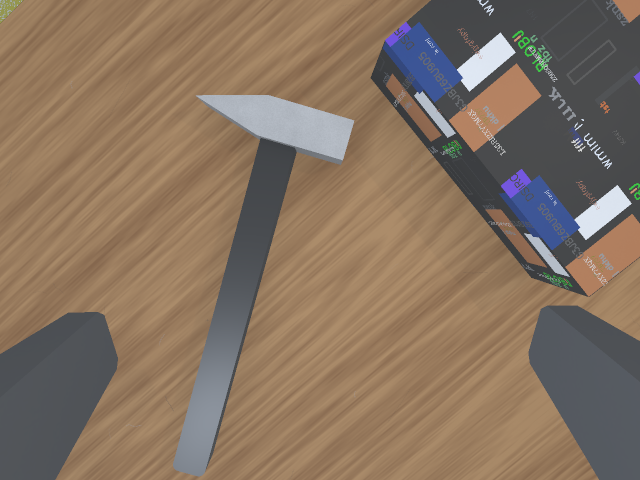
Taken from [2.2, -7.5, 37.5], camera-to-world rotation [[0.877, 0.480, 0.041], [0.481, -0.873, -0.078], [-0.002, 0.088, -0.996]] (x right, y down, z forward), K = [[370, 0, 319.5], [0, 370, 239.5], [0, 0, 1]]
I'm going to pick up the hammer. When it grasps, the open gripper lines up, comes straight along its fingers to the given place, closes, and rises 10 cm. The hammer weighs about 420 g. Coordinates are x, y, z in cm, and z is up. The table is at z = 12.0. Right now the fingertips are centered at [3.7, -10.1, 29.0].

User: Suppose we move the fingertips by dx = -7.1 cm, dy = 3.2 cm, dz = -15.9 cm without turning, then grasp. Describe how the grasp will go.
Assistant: A finger hits the hammer on the way in.

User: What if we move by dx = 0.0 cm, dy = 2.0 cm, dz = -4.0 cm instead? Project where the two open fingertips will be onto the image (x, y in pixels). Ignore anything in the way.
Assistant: [203, 246] and [497, 242]

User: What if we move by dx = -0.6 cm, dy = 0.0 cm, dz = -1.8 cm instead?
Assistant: [129, 305] and [479, 300]

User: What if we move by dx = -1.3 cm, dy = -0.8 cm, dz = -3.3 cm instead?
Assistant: [122, 303] and [429, 299]
